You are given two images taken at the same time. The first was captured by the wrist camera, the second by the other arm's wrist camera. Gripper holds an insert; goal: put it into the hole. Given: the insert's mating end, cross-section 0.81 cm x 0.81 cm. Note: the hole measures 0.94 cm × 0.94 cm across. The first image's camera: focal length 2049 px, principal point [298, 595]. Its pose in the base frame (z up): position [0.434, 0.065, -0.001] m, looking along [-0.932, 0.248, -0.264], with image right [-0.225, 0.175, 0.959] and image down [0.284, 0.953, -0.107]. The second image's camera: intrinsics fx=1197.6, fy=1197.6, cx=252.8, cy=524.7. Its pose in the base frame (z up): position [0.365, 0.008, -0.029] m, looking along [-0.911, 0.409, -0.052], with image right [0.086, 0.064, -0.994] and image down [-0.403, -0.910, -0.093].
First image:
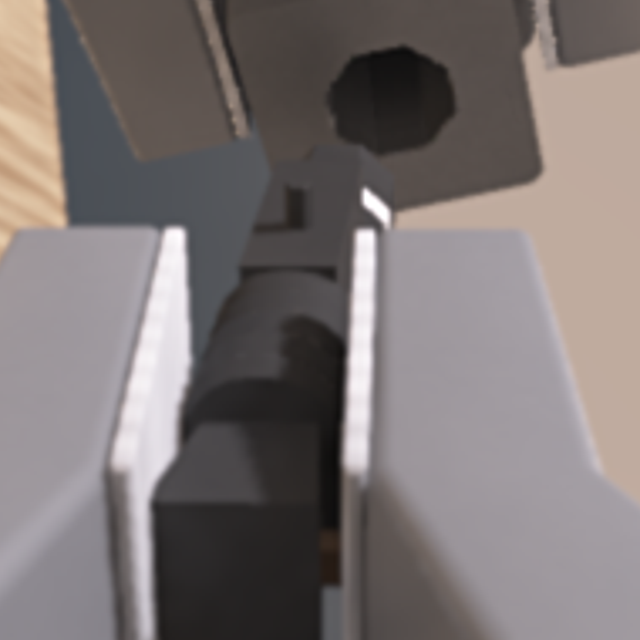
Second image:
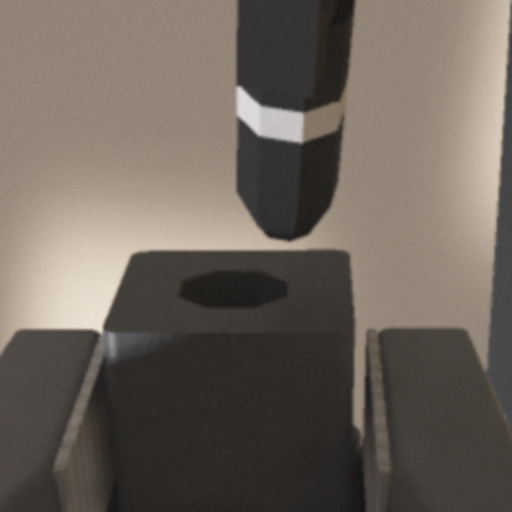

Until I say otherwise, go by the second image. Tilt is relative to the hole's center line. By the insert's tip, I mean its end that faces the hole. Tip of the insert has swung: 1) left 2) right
1
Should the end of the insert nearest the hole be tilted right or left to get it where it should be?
right
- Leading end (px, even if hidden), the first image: [344, 182]
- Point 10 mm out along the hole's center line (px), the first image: [400, 186]
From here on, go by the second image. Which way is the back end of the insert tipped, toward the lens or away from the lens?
Toward the lens
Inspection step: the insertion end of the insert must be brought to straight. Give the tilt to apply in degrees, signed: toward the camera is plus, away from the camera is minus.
21°
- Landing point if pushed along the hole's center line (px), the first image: [340, 142]
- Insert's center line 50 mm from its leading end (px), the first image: [265, 481]
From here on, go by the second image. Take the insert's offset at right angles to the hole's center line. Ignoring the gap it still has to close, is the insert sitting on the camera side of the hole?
No
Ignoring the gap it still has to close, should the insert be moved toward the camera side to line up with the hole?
Yes
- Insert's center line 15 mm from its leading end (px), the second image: [294, 66]
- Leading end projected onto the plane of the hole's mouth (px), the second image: [285, 277]
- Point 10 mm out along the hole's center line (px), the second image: [230, 173]
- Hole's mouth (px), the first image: [391, 103]
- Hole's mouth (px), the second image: [234, 287]
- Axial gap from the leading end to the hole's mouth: 0.005 m
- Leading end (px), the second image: [285, 223]
